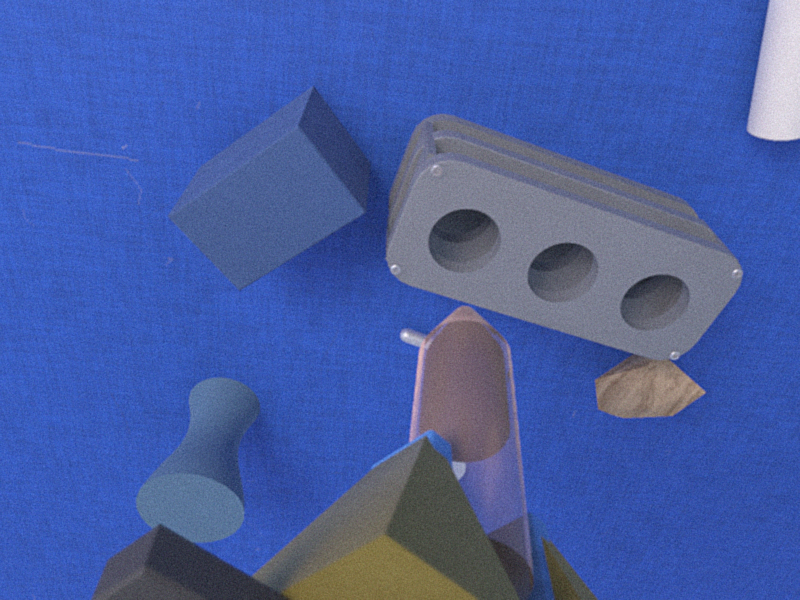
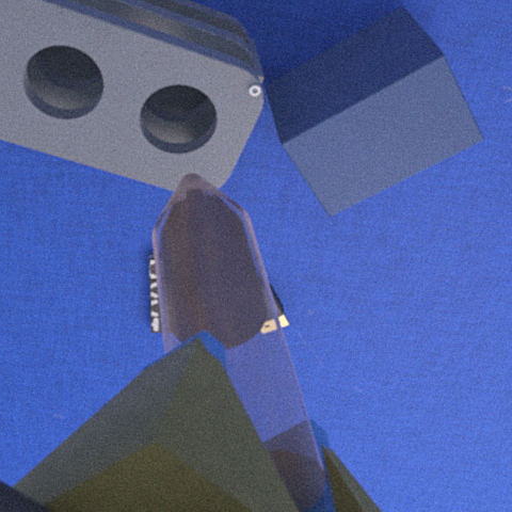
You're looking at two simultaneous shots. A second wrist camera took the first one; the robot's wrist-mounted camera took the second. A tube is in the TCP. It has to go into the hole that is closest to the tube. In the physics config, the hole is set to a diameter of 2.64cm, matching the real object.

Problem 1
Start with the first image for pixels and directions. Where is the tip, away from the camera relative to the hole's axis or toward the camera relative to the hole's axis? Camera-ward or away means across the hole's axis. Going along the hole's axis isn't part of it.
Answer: Away
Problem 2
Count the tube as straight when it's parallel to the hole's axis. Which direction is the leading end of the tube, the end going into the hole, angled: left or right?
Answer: right
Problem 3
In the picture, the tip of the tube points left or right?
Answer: right
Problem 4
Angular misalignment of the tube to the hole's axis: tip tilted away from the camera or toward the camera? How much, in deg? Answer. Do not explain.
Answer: Away, 3.8 degrees
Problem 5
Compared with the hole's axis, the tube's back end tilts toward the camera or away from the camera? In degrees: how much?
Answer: Toward, 3.8 degrees
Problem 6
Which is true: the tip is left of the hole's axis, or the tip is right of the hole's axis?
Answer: Left
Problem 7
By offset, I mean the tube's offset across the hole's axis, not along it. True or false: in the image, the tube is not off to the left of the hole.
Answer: False
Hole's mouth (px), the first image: (464, 241)
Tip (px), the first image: (464, 314)
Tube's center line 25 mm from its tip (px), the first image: (464, 362)
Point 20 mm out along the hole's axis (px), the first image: (469, 270)
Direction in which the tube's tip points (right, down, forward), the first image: [0.09, -0.51, 0.85]
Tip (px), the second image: (191, 182)
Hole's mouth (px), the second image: (178, 120)
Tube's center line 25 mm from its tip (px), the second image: (203, 239)
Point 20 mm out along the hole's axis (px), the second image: (179, 150)
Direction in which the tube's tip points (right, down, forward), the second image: [-0.09, -0.60, 0.80]
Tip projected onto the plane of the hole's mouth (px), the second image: (188, 113)
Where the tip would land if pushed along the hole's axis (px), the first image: (454, 247)
